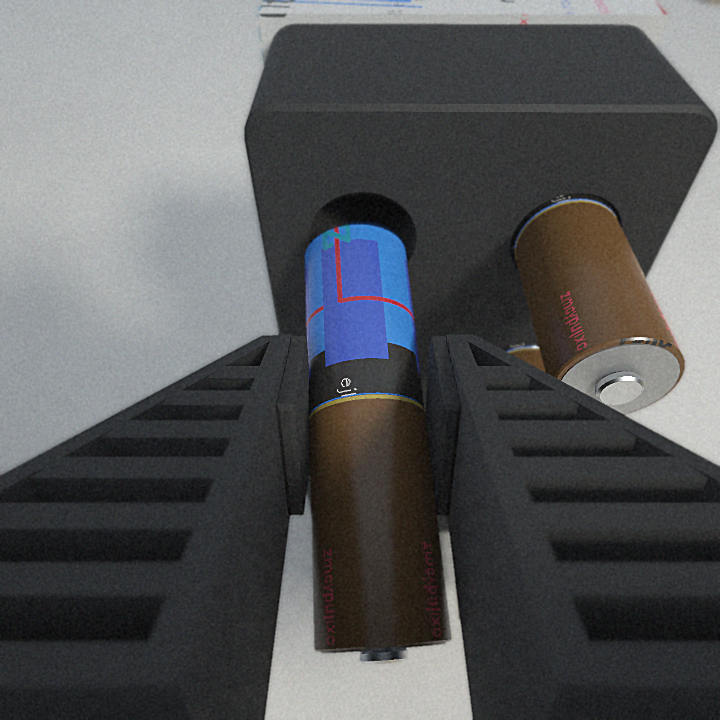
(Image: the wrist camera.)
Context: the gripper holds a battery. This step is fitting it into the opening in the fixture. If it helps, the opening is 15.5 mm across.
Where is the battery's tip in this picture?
(355, 255)
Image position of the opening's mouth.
(363, 239)
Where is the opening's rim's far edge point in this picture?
(361, 281)
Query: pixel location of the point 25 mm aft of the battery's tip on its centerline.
(367, 420)
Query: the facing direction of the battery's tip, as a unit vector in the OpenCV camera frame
[-0.07, -0.89, 0.44]
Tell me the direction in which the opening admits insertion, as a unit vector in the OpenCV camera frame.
[0.01, -0.76, 0.65]
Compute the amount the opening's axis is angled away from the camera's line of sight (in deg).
37
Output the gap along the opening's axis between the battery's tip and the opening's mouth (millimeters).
2
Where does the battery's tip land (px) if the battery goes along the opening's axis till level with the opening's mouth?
(355, 248)
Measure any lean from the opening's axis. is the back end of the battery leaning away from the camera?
yes
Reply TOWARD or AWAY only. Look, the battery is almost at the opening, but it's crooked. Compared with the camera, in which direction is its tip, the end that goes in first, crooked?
TOWARD
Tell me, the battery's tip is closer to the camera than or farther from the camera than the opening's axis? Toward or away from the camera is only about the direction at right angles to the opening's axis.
Farther
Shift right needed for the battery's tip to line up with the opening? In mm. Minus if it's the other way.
+1
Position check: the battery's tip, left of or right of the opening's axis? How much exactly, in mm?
1 mm left
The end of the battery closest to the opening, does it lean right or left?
It leans left.
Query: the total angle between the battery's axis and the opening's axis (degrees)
15
